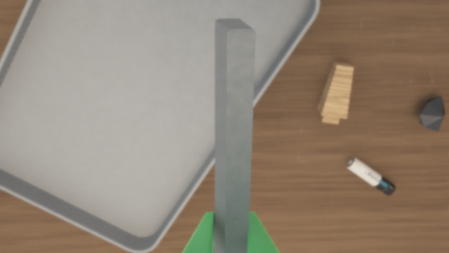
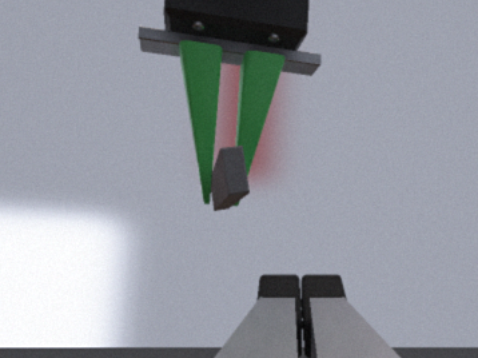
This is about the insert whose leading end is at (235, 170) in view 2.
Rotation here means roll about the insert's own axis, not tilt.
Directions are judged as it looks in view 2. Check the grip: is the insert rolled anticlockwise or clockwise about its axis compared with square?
anticlockwise
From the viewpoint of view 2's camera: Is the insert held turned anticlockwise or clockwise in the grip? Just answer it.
anticlockwise
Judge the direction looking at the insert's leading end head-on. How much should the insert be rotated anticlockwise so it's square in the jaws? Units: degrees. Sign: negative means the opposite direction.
-13
